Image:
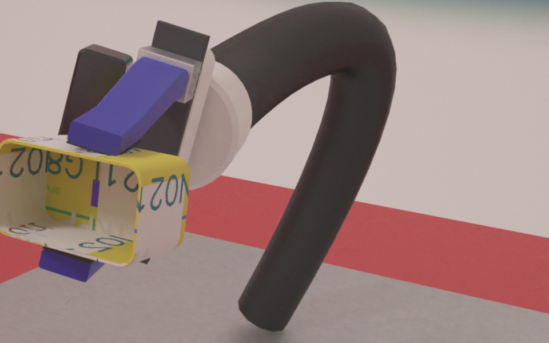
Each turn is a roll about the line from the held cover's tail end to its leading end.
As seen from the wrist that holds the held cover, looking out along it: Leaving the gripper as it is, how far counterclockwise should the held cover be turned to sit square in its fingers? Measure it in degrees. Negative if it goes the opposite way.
+11

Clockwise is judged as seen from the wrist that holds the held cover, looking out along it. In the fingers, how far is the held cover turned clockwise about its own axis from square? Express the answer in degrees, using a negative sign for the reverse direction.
+11
